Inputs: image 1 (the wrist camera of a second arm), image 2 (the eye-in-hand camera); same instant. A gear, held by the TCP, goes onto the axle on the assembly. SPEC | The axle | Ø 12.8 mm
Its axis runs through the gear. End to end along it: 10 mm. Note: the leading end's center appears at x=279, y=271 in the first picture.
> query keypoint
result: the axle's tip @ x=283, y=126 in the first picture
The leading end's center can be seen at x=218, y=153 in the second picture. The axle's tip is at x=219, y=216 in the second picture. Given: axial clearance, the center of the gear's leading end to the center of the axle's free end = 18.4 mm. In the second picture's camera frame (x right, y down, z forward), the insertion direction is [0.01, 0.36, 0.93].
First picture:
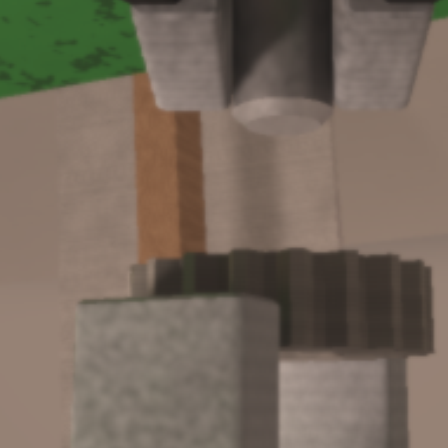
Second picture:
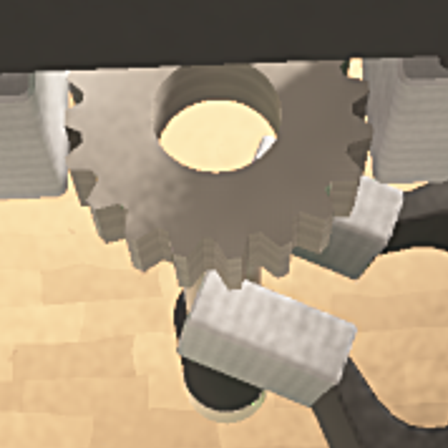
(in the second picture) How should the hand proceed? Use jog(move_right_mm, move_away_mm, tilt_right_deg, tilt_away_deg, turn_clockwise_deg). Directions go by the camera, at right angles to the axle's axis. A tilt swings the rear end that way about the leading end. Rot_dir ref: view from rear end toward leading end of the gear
jog(-0.2, -0.5, 0, 0, 0)
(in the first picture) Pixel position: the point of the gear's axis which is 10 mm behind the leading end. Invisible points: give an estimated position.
x=280, y=354
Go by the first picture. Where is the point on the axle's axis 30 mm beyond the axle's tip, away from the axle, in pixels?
x=284, y=368
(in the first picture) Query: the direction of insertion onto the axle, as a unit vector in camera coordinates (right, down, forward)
[-0.01, -0.98, 0.20]
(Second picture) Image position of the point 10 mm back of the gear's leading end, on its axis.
x=216, y=113
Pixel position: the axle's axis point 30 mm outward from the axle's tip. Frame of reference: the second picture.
x=214, y=110
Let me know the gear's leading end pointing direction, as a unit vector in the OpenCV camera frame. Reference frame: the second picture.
[0.01, 0.36, 0.93]
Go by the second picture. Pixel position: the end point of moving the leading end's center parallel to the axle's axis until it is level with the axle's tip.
x=220, y=213
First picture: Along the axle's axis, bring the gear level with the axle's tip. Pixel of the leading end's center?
x=279, y=126
